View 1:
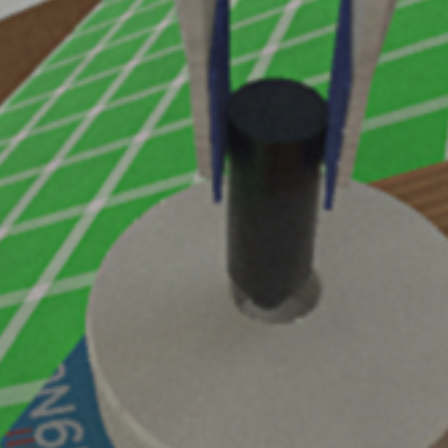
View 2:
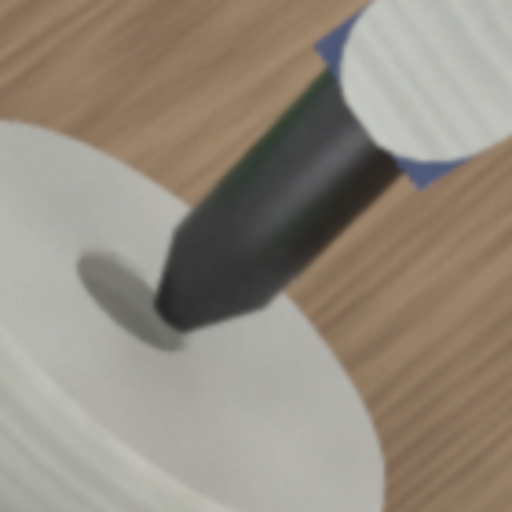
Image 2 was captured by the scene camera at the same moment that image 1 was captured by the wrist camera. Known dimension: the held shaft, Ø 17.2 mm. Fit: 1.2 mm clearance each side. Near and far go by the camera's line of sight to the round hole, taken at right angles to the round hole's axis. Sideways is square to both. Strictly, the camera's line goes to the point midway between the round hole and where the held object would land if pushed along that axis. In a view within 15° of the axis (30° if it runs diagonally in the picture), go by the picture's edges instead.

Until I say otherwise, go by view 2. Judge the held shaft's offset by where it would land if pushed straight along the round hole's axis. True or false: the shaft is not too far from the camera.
True
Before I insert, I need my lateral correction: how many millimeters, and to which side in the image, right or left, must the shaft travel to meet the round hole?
5.7 mm, left
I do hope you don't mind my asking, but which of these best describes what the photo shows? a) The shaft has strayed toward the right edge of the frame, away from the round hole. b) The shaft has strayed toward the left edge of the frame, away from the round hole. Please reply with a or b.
a
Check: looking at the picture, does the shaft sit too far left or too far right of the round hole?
Too far right
